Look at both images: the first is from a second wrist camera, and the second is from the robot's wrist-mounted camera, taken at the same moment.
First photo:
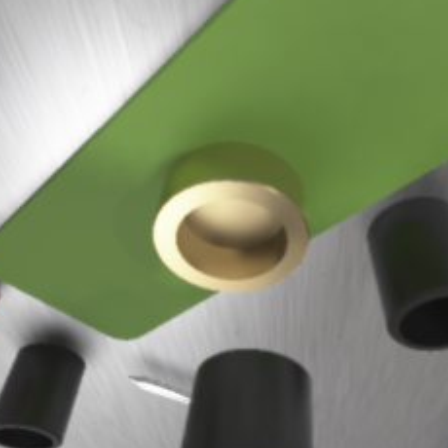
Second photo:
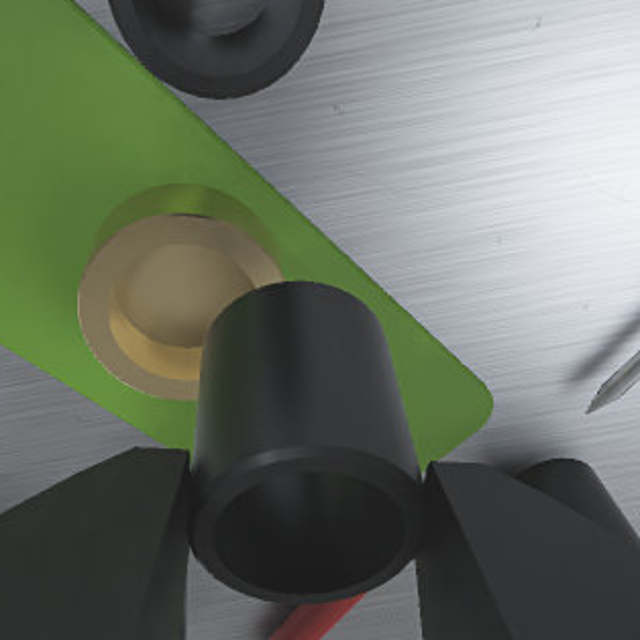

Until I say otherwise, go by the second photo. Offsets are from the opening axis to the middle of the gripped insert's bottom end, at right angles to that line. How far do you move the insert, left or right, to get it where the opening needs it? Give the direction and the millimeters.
16.4 mm left

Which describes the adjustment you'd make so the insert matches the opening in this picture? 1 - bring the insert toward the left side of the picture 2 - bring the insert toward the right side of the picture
1

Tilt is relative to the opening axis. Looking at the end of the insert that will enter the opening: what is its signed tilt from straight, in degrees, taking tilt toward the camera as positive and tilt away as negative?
4°

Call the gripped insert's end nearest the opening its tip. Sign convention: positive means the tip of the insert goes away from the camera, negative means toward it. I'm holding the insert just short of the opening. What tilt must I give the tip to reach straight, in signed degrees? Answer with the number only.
4

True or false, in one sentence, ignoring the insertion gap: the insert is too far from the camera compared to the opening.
False, it is not too far from the camera.

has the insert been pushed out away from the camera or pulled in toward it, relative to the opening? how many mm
pulled in toward the camera, 6.4 mm

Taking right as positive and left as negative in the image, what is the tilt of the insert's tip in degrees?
4°

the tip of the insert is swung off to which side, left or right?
right

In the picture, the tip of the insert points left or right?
right
